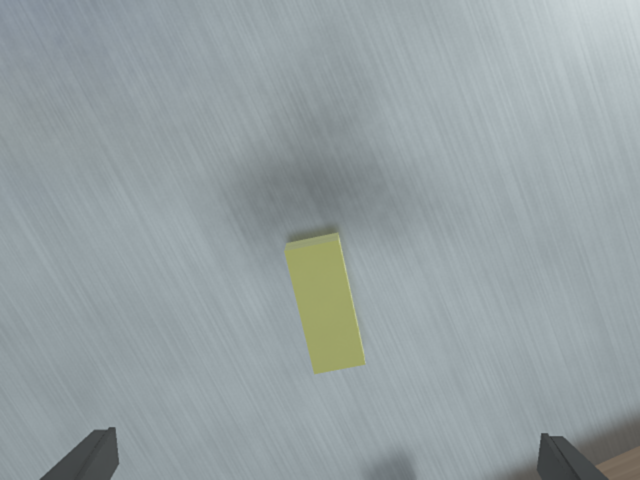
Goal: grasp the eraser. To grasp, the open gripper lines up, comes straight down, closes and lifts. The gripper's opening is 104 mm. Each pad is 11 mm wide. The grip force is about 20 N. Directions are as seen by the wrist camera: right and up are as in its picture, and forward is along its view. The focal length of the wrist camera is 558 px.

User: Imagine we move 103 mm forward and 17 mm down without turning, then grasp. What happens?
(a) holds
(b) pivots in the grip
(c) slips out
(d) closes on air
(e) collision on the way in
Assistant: d
